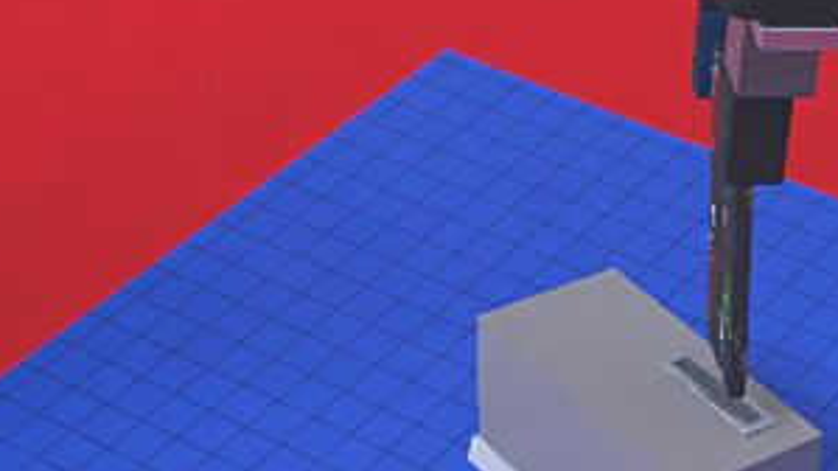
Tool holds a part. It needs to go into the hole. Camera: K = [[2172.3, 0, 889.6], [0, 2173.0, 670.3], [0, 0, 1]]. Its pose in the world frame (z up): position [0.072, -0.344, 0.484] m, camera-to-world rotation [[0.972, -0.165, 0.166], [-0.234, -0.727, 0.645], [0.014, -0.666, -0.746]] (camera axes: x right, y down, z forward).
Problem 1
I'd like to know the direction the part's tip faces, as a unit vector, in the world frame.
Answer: [-0.09, -0.10, -0.99]
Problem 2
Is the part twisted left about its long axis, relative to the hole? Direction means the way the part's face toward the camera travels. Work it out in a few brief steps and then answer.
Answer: Across its tip, its midline runs from [717, 364] to [733, 363]
Matched to the hole, that would run from [719, 367] to [732, 361]
So it's rolled about 28° left
Final answer: Yes
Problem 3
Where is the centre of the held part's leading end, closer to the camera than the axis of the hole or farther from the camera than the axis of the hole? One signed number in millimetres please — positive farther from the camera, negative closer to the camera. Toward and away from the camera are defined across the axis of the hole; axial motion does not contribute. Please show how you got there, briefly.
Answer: Tip at [725, 364], hole at [717, 389]
Gap along the axis ≈ 8.5 mm
Pushed straight in, it lands at [723, 387]
Its miss has a component of 3.0 px farther from the camera
Scale that way ≈ 1.95 px/mm
Offset = 3.0 / 1.95 = 1.5 mm
Final answer: 1.5
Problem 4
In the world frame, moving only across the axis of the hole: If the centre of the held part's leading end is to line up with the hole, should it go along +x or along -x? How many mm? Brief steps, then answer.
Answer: Move right ≈ -1.9 mm, along [0.97, -0.23, -0.10]
Move farther from the camera ≈ -1.5 mm, along [0.22, 0.97, -0.09]
x: -1.9 × 0.97 + -1.5 × 0.22 = -2.2 mm
Final answer: -x, 2.2 mm
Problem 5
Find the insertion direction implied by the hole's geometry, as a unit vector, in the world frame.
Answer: [-0.12, -0.06, -0.99]
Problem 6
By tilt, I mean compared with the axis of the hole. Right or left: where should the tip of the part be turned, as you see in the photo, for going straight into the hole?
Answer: left
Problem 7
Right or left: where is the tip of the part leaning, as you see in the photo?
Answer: right
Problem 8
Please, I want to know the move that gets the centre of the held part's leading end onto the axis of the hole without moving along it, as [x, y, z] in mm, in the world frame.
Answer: [-2.2, -1.0, 0.3]
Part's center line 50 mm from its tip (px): [730, 216]
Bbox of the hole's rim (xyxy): [671, 355, 764, 424]
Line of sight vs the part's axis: 57°
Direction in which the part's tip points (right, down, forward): [-0.08, 0.75, 0.66]
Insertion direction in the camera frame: [-0.12, 0.73, 0.68]
